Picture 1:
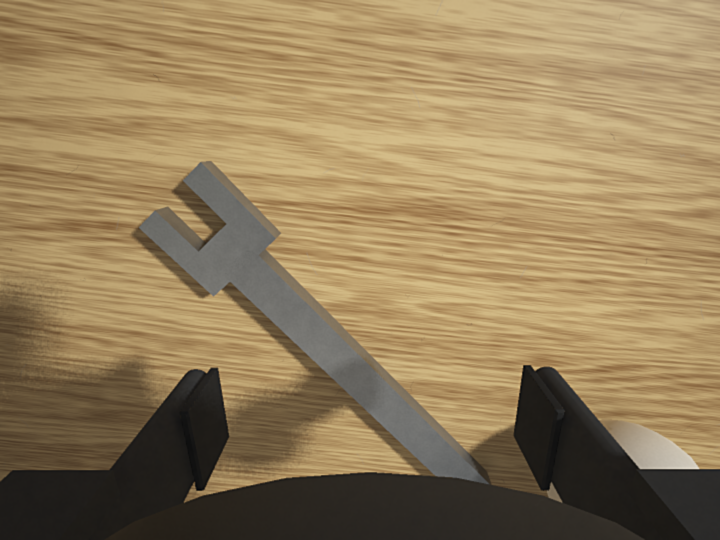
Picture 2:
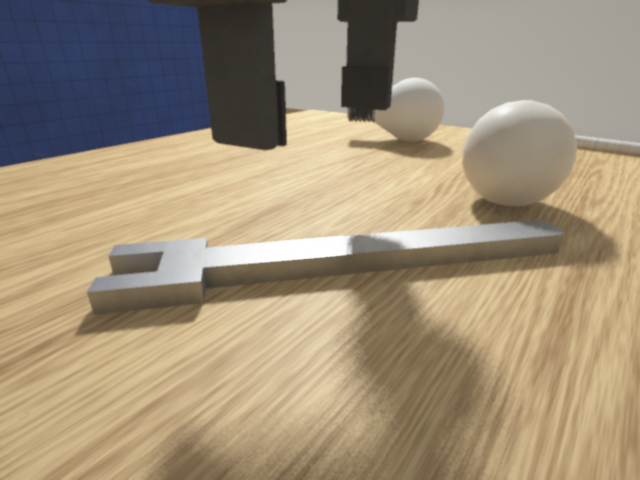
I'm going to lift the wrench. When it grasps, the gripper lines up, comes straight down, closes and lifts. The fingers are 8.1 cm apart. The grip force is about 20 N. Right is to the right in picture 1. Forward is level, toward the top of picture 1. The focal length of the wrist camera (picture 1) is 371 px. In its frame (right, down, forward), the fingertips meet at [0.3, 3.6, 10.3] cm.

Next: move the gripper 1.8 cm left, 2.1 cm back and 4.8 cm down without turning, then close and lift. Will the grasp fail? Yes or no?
No

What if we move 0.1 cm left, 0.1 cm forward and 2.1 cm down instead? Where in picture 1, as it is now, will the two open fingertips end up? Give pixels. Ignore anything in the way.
[244, 358] and [490, 356]
